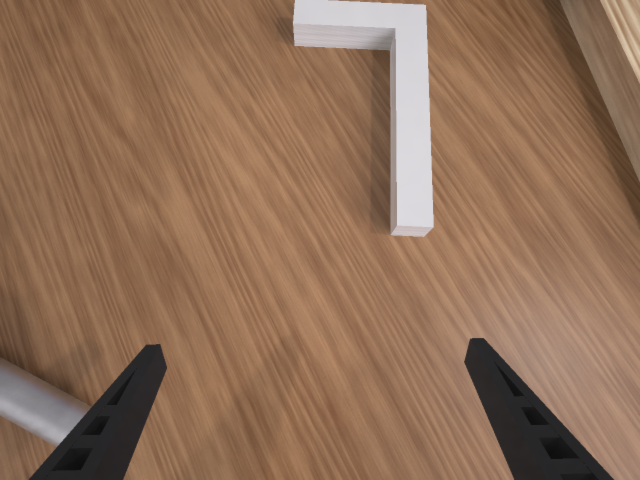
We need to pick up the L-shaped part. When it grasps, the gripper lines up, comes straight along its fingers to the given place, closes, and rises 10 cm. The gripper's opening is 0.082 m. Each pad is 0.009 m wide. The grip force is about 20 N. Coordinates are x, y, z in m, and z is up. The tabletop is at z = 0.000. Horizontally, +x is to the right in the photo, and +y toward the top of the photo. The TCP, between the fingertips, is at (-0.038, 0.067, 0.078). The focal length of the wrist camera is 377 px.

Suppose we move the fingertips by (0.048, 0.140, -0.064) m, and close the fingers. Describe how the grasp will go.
It's held firmly, and lifts cleanly.

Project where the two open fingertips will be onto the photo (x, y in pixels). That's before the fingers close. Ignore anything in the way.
(330, 78) and (483, 77)

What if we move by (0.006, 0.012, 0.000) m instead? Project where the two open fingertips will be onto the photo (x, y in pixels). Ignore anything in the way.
(190, 312) and (484, 307)

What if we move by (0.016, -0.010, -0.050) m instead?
(251, 379) and (461, 375)

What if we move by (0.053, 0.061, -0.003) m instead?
(355, 155) and (608, 152)

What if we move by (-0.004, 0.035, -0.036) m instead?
(199, 259) and (411, 255)

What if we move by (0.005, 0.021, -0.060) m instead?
(233, 302) and (420, 299)

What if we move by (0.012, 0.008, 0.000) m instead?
(211, 327) and (508, 321)

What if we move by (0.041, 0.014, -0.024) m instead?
(317, 311) and (555, 307)
